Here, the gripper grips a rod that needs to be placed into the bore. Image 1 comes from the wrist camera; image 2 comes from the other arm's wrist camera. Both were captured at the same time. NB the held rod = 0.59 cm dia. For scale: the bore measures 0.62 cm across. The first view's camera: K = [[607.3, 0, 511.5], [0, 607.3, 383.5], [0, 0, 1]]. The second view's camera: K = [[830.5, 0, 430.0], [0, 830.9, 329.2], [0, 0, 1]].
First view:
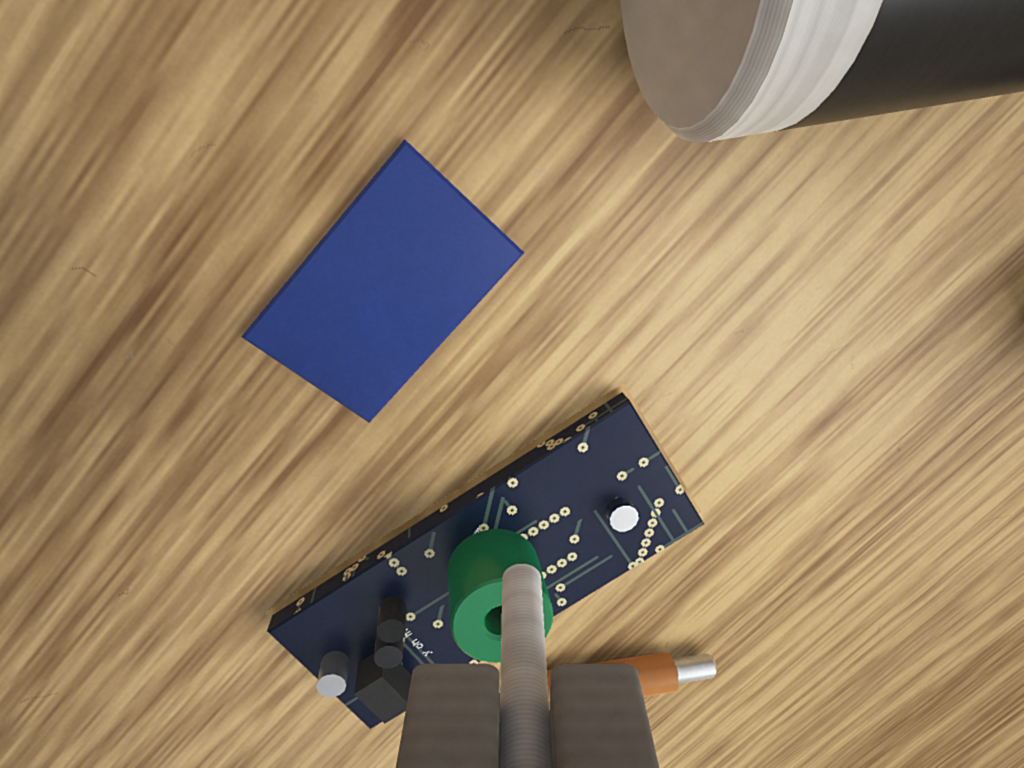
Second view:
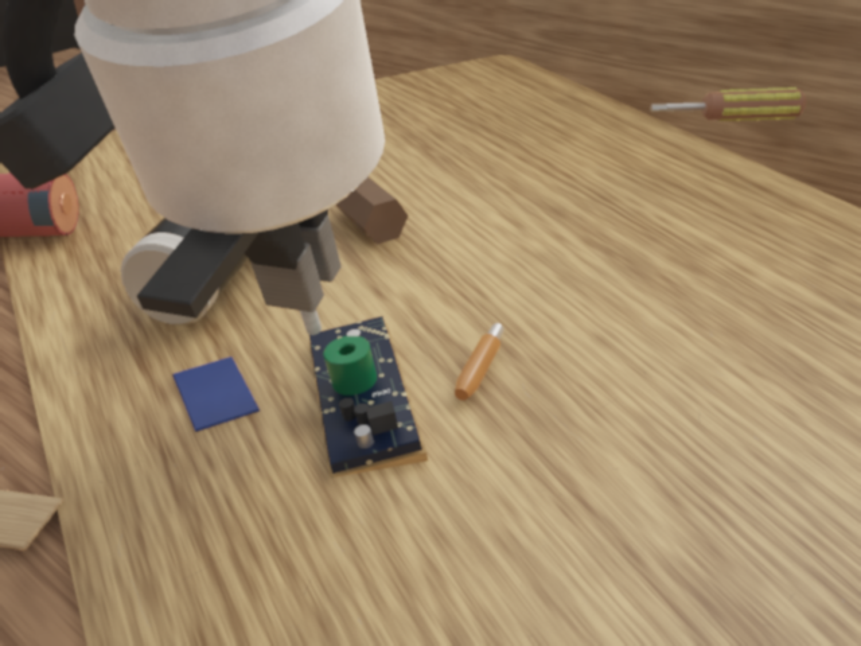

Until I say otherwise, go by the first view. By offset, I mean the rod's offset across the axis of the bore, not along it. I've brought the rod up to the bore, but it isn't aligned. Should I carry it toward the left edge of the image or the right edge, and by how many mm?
The left edge, 4.4 mm
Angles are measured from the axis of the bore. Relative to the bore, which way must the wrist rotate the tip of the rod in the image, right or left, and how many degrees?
Left, 8 degrees
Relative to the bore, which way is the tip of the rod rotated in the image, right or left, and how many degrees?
Right, 8 degrees
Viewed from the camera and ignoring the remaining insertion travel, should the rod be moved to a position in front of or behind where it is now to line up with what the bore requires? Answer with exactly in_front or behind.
behind
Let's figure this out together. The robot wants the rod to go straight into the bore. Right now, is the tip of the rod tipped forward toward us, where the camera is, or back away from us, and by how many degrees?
Forward toward us, 3 degrees.
